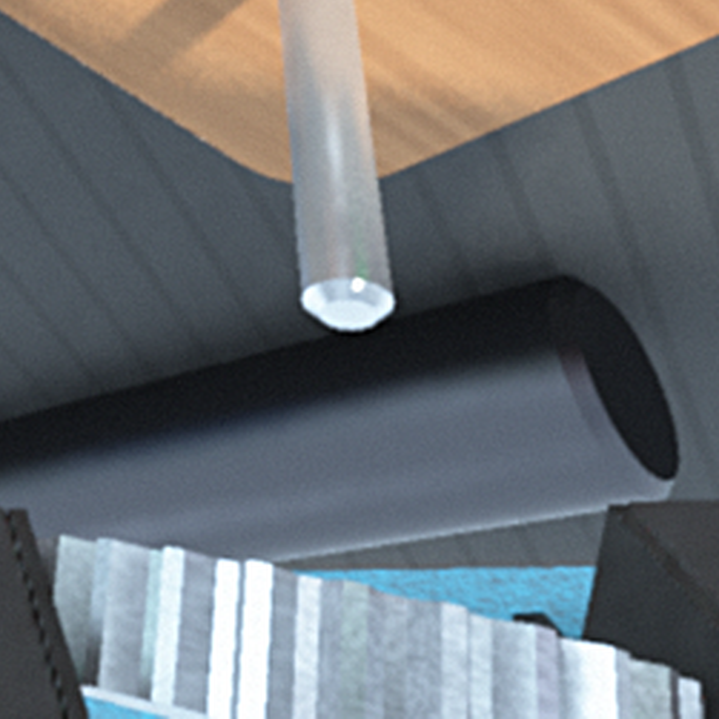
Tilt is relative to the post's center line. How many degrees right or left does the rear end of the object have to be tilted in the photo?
7.1° right.
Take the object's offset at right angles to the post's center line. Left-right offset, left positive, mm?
3 mm
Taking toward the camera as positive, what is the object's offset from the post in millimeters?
-3 mm
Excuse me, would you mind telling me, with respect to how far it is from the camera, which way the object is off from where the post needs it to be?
Too far from the camera
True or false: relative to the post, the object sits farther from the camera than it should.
True
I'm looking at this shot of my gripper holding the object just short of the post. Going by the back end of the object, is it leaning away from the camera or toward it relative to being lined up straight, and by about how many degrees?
Away from the camera, 15.0°
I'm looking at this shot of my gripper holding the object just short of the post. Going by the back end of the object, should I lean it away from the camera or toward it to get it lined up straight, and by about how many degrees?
Toward the camera, 15.0°
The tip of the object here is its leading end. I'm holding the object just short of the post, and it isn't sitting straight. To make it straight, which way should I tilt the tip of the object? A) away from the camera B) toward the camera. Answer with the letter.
A
